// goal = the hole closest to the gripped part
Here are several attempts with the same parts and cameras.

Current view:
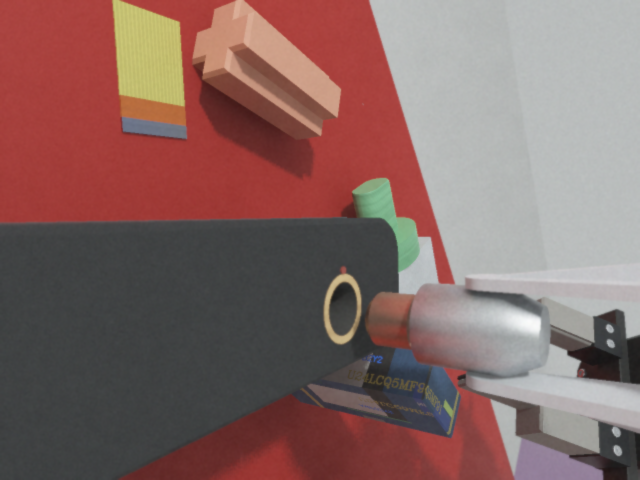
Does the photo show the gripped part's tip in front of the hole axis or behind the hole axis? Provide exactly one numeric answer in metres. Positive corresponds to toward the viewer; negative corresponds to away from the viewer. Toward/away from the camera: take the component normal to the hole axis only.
-0.0056

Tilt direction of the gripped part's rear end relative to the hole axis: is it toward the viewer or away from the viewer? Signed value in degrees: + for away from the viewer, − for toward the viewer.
0
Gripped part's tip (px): (374, 317)
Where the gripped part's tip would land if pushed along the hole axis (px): (354, 315)
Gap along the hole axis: 0.0059 m

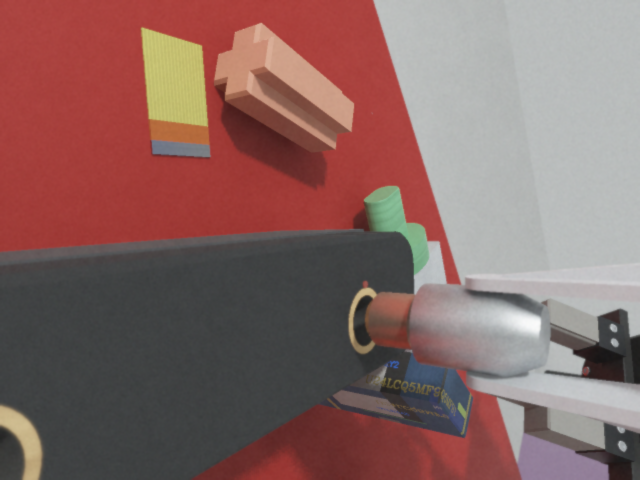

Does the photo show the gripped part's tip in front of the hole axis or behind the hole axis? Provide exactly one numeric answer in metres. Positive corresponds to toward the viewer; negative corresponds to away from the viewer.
0.0049

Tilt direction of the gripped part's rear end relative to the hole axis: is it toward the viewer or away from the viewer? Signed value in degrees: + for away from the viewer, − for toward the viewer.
0
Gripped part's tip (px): (374, 317)
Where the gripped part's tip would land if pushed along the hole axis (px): (357, 316)
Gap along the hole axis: 0.0051 m

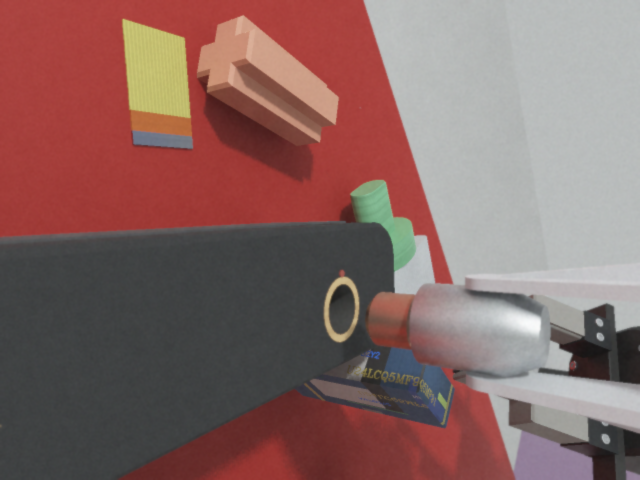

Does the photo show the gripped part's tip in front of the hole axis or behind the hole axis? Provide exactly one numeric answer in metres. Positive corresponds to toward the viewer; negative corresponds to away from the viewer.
0.0021

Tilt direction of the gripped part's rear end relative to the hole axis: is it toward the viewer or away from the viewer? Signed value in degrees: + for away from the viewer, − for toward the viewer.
0
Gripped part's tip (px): (374, 317)
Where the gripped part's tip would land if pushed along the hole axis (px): (337, 314)
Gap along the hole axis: 0.0111 m

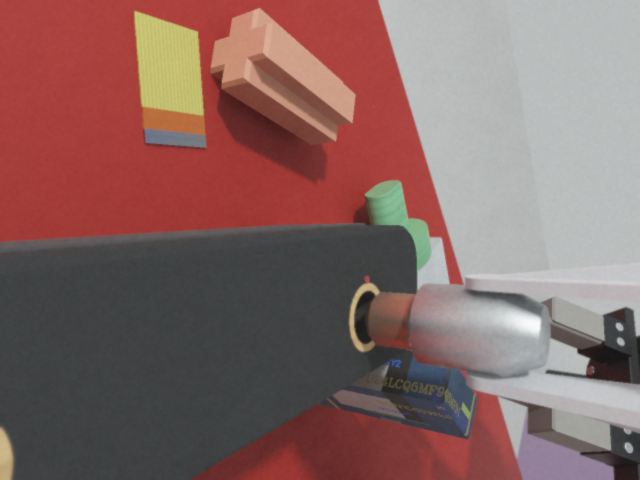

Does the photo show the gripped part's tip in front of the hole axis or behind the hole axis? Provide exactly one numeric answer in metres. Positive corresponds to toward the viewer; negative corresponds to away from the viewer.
0.0000

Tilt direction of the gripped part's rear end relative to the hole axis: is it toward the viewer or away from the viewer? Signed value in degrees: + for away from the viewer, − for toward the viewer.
0
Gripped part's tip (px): (374, 317)
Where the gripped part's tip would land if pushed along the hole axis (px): (367, 317)
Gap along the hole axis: 0.0020 m
